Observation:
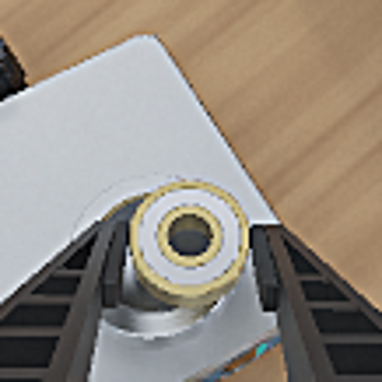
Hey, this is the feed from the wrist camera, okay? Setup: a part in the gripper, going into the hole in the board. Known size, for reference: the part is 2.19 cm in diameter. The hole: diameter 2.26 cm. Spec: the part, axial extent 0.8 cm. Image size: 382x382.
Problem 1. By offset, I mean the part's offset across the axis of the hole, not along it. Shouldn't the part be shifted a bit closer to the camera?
No

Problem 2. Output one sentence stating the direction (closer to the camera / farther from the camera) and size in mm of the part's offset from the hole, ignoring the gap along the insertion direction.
The part is 1.3 mm closer to the camera.

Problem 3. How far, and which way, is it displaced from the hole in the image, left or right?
6.8 mm right
